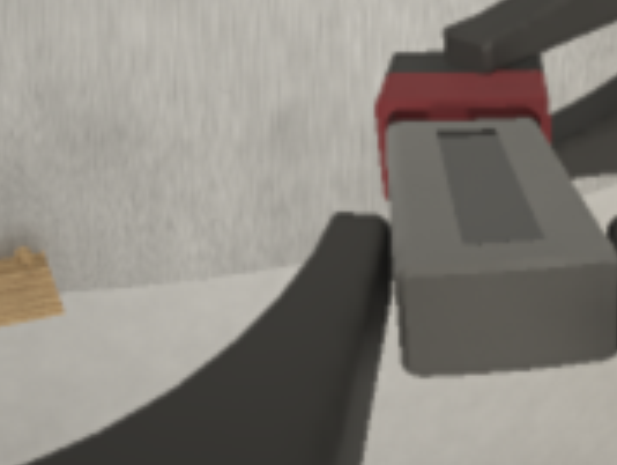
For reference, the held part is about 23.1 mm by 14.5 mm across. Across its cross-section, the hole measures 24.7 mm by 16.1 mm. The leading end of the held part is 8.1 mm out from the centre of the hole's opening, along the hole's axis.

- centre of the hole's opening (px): (464, 152)
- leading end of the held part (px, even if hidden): (463, 162)
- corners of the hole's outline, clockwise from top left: (384, 108), (539, 105), (543, 191), (393, 194)
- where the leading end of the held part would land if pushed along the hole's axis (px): (465, 140)
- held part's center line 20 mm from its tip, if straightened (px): (458, 228)
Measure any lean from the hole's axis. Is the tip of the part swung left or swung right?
It's swung left.
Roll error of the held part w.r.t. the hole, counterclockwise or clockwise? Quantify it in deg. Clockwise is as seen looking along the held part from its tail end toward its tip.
2.5° clockwise
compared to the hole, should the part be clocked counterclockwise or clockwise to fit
counterclockwise
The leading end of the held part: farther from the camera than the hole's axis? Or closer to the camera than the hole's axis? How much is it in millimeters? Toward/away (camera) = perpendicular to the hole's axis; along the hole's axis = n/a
2.1 mm closer
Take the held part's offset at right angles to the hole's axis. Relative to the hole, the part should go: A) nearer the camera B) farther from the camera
B
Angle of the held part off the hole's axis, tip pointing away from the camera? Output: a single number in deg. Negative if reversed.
5.8
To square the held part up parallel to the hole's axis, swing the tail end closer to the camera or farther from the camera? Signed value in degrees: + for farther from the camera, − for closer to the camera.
5.8
